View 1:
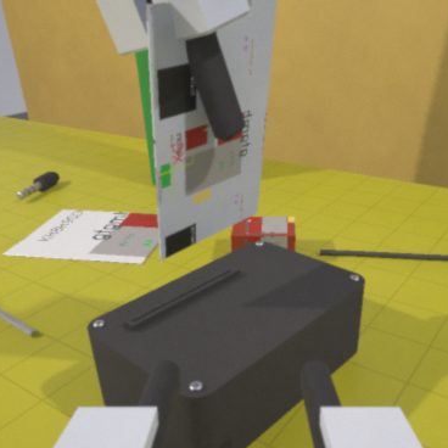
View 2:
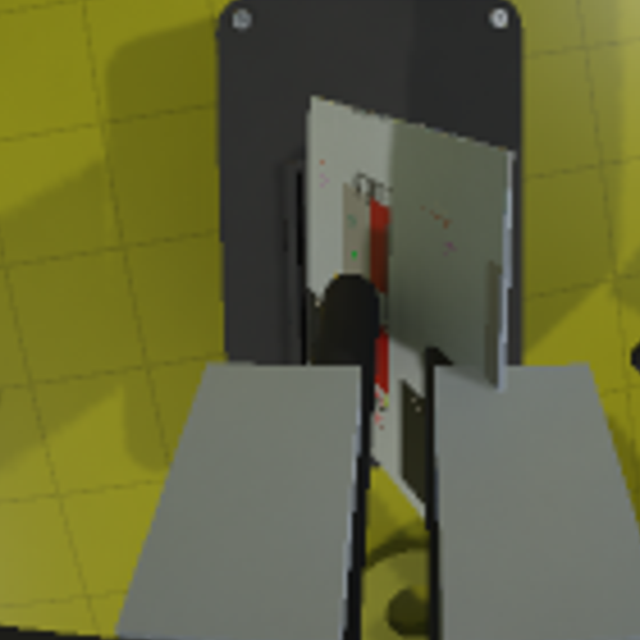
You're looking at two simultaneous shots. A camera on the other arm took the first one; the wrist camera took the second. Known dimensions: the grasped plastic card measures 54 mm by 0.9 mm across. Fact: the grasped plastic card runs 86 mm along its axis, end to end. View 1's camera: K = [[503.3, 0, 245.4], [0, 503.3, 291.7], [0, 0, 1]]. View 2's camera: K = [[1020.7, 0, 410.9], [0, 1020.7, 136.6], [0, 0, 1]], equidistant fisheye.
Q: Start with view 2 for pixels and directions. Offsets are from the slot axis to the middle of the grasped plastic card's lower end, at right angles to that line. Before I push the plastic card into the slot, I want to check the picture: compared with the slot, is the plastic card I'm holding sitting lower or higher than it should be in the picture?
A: higher
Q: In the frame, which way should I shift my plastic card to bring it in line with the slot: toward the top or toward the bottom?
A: bottom
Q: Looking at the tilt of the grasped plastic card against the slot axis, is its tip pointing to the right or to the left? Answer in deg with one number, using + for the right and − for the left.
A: -10.1
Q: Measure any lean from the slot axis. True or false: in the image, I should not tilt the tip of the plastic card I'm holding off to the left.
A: True
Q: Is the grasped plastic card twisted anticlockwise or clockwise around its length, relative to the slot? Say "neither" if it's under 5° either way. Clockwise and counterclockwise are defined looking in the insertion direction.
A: neither
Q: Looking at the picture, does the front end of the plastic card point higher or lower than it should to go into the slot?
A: higher
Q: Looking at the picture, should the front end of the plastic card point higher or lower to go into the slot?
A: lower
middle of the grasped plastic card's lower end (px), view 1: [212, 234]
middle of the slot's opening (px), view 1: [186, 293]
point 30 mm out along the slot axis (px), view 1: [179, 225]
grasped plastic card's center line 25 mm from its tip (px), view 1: [213, 179]
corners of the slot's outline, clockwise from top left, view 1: [133, 319], [229, 270], [231, 270], [135, 320]
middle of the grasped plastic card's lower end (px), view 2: [310, 238]
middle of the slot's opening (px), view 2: [302, 299]
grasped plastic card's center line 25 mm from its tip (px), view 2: [347, 268]
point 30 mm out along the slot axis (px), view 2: [312, 333]
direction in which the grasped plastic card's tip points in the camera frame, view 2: [-0.34, -0.11, 0.93]
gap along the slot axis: 20.9 mm
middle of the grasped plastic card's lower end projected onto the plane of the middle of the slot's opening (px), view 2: [303, 223]
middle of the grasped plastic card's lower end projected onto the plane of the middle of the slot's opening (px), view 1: [215, 279]
